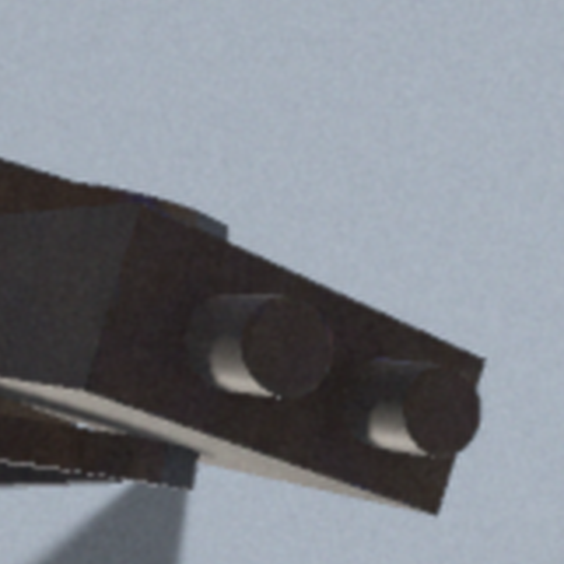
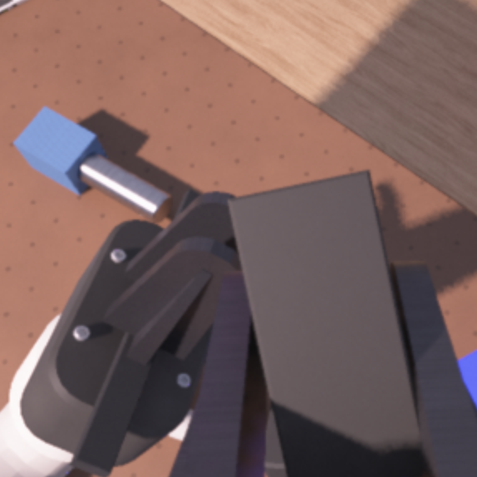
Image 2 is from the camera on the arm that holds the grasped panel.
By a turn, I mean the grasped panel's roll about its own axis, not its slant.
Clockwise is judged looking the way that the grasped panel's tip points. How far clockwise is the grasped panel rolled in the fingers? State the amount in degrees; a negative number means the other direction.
-8
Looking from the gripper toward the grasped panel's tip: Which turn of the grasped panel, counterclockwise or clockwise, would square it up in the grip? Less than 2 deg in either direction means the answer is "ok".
Clockwise
